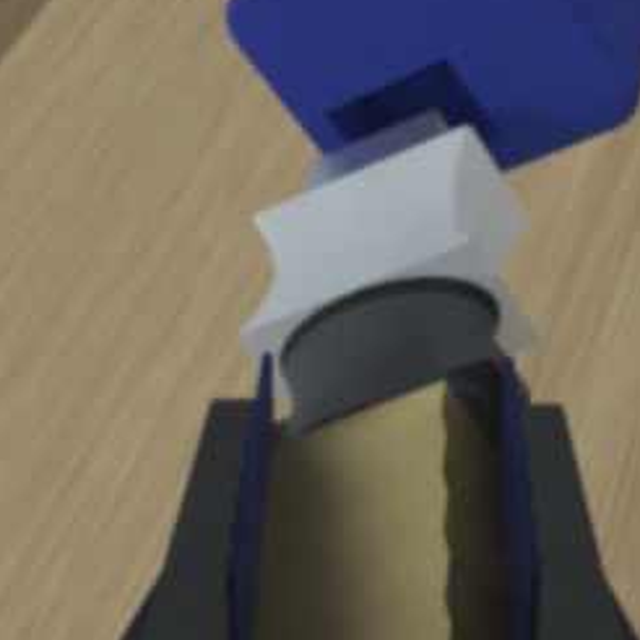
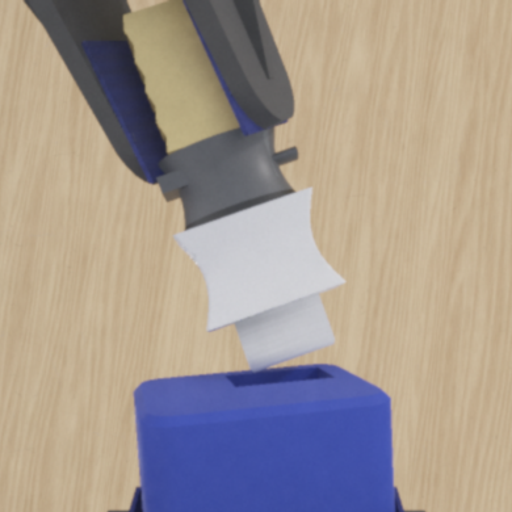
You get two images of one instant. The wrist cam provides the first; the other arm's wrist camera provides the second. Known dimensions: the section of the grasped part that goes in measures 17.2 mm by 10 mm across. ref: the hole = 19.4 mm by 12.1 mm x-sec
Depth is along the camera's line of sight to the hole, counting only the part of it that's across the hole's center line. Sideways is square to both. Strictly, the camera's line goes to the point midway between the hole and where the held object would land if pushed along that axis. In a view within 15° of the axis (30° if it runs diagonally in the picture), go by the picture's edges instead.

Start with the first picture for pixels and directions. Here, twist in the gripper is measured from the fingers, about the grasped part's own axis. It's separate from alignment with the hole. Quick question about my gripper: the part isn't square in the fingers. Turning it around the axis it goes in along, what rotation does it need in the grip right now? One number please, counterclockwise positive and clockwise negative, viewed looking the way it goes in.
-29°
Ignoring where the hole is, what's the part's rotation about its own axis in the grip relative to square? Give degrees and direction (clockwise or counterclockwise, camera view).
29° counterclockwise
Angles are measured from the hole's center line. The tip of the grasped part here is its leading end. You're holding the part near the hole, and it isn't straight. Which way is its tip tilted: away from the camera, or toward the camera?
away
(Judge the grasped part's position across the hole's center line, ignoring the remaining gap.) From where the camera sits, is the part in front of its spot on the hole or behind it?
behind
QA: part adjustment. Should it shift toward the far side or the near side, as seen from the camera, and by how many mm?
Near side, 4 mm
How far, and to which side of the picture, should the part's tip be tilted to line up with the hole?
17° to the right
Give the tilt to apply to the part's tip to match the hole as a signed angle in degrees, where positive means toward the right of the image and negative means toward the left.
+17°
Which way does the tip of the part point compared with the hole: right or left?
Left
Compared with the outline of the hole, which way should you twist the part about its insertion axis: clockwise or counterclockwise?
Twist it counterclockwise.
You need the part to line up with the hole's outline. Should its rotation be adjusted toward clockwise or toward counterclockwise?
It should be adjusted toward counterclockwise.
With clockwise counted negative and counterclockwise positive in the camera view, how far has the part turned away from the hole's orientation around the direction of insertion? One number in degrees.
-9°
